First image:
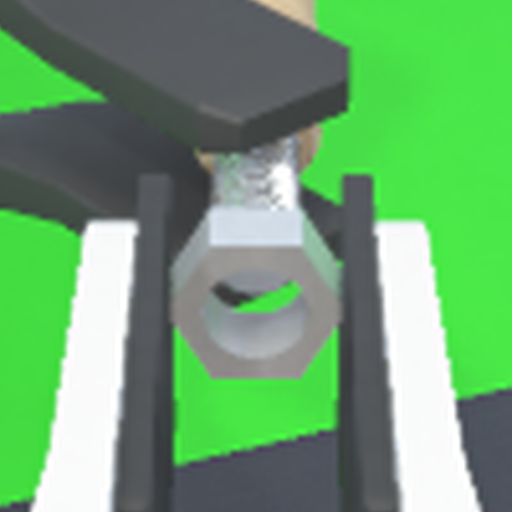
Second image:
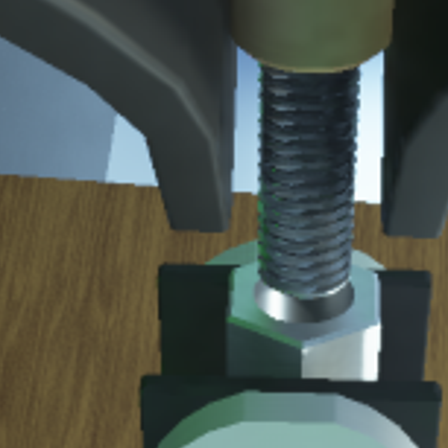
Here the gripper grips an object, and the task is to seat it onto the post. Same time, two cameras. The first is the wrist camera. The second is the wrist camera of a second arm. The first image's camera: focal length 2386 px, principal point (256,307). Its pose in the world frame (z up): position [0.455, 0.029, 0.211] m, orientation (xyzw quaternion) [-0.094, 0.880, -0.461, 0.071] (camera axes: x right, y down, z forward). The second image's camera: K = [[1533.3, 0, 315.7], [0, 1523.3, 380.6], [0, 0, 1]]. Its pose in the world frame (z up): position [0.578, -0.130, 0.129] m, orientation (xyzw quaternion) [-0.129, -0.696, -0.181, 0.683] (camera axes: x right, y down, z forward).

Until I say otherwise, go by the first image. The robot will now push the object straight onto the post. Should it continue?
Yes. It's lined up and straight, so push it straight on.
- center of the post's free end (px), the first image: (255,257)
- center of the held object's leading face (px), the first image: (255,270)
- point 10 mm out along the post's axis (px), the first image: (255,344)
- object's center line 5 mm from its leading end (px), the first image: (255,312)
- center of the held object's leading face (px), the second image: (304,293)
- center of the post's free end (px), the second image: (304,273)
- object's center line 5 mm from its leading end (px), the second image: (302,354)
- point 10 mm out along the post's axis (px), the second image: (301,395)
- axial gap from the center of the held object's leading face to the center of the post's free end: 1.5 mm
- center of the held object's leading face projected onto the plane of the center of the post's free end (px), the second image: (304,273)
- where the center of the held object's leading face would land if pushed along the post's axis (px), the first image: (255,257)
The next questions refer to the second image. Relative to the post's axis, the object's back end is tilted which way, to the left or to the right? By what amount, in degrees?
0 deg
